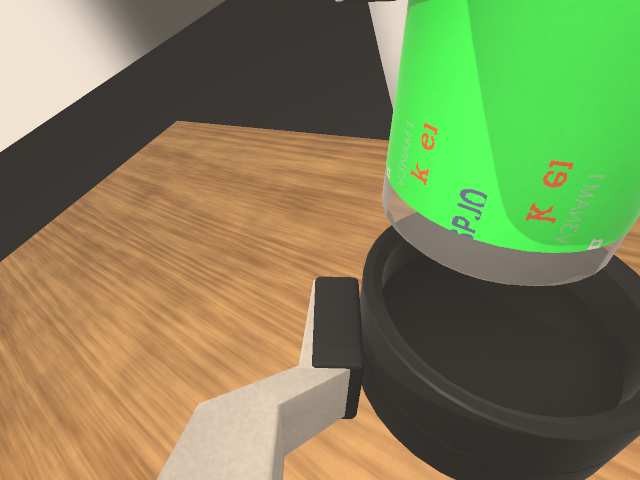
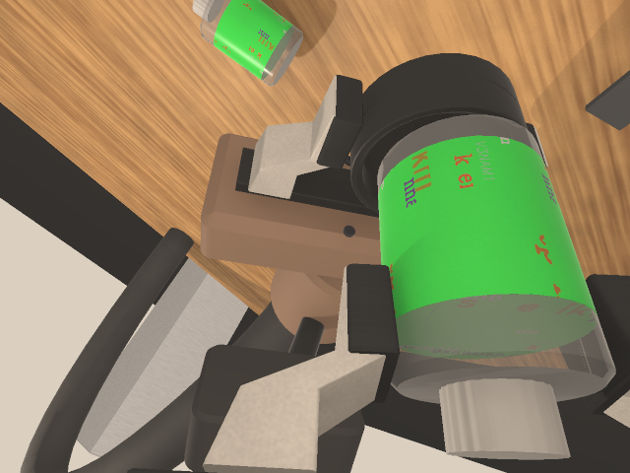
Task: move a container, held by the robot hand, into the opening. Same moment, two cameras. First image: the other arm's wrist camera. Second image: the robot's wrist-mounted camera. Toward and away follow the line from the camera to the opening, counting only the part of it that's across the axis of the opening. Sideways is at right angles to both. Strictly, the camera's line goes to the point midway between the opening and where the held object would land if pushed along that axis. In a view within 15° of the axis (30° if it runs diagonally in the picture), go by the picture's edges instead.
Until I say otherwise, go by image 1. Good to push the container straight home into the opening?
No. Shift the container 8.7 mm to the right and 9.3 mm nearer to the camera. Then push it straight in.

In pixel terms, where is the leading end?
[488, 214]

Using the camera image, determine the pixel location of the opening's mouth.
[509, 288]

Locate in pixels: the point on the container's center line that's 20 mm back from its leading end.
[521, 121]

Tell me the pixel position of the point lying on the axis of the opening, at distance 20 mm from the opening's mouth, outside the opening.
[549, 203]

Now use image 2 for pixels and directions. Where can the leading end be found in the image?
[453, 169]

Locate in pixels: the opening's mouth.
[436, 175]

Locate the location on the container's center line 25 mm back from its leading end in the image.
[466, 243]

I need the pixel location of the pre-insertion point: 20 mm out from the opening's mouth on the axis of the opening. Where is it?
[444, 226]

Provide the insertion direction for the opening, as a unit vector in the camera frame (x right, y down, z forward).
[0.05, -0.85, 0.52]

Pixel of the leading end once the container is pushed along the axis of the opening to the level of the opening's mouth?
[449, 148]

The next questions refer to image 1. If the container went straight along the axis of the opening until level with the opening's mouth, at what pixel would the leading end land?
[477, 245]

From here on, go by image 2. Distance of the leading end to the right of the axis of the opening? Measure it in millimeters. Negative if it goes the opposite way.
+5.0

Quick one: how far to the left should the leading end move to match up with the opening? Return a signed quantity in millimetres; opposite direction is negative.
+5.0
